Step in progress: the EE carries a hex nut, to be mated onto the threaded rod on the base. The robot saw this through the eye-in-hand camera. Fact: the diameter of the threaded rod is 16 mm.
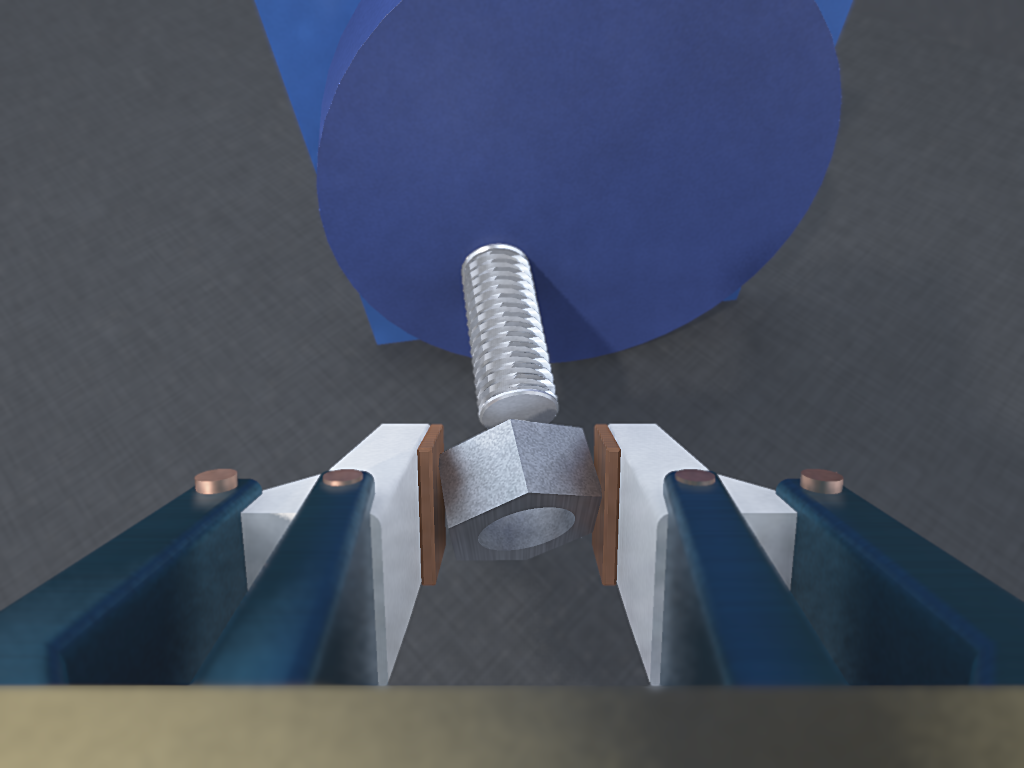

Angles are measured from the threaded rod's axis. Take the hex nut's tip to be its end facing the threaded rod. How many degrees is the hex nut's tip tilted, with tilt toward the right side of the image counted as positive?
-4°
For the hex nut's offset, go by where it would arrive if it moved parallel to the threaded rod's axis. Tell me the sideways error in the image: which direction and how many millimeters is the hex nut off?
Left, 2.9 mm
